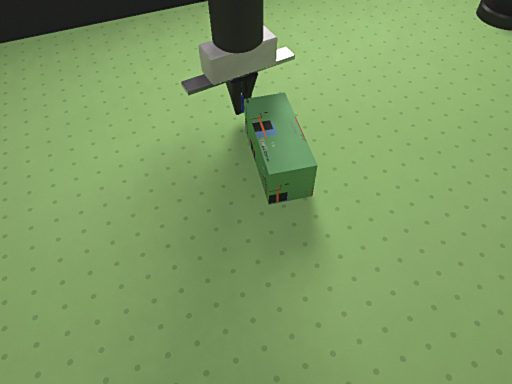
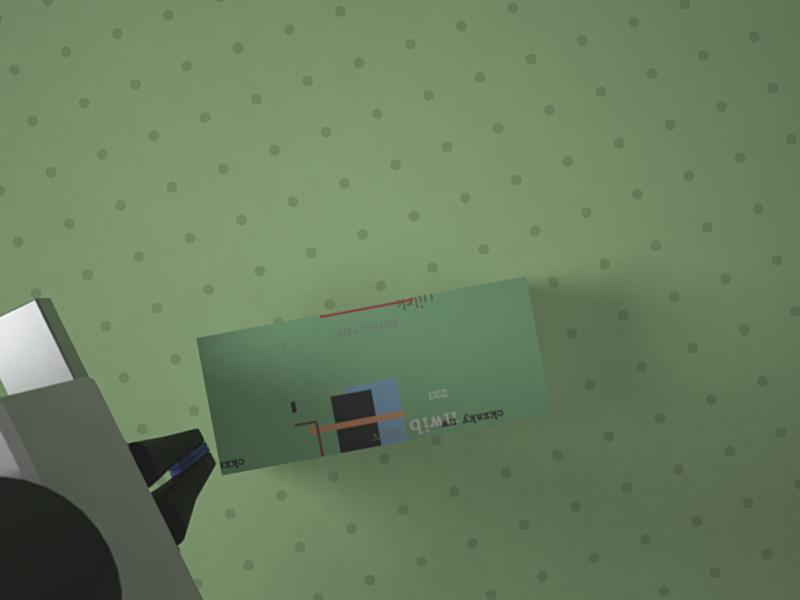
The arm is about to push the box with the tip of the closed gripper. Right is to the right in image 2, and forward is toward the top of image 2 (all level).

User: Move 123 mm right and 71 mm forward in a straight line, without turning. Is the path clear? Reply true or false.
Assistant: false
